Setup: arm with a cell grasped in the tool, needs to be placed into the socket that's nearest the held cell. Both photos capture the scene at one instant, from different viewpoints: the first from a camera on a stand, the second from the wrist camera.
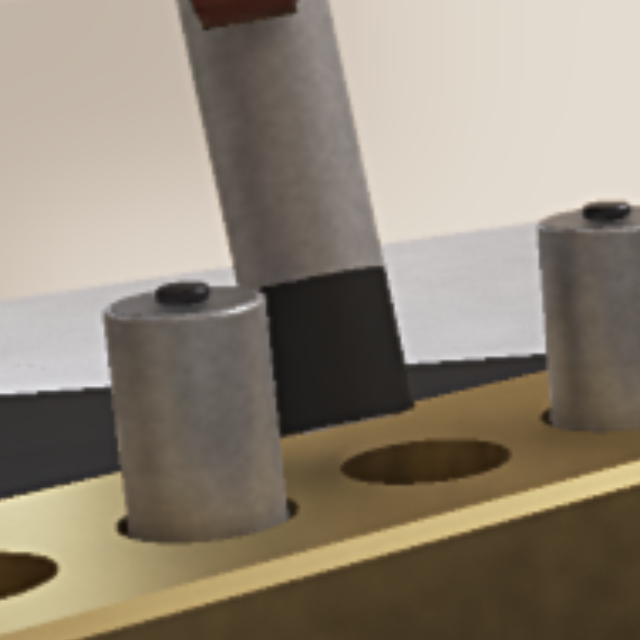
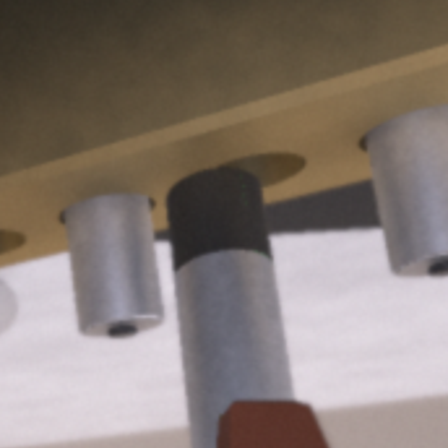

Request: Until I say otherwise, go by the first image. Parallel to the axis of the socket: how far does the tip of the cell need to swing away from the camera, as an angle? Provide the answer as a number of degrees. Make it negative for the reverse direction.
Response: 13.7

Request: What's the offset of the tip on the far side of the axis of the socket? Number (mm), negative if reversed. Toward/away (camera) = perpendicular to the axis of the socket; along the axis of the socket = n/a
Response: 3

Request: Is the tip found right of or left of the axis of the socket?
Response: Left

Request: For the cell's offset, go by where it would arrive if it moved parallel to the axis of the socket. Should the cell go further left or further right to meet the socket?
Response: right

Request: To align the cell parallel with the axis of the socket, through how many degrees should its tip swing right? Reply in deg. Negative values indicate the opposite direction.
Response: -6.5
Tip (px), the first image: (343, 425)
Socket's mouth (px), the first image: (426, 461)
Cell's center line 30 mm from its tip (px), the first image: (278, 121)
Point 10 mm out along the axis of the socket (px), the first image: (417, 360)
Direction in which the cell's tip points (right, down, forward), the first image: [0.20, 0.98, 0.04]
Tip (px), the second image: (212, 193)
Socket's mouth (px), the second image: (250, 174)
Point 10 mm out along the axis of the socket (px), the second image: (260, 235)
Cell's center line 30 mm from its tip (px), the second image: (236, 374)
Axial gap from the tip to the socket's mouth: 4 mm
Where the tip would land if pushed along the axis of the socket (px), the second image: (209, 171)
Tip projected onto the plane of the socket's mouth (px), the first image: (346, 461)

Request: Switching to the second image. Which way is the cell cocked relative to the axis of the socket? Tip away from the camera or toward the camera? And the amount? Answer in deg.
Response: Away, 15.2 deg
